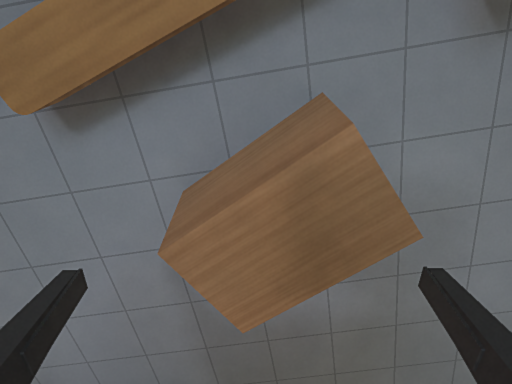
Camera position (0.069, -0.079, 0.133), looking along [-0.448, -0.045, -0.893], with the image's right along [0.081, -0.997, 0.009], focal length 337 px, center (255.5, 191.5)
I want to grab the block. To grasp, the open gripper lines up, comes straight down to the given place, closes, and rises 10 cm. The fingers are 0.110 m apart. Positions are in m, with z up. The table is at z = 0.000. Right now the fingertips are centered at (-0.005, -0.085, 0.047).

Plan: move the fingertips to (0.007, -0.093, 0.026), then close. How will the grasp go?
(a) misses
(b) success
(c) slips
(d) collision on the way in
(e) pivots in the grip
b

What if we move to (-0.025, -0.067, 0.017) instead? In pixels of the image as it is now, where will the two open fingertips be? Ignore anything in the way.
(81, 263) and (336, 262)

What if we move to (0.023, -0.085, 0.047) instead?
(71, 203) and (448, 202)
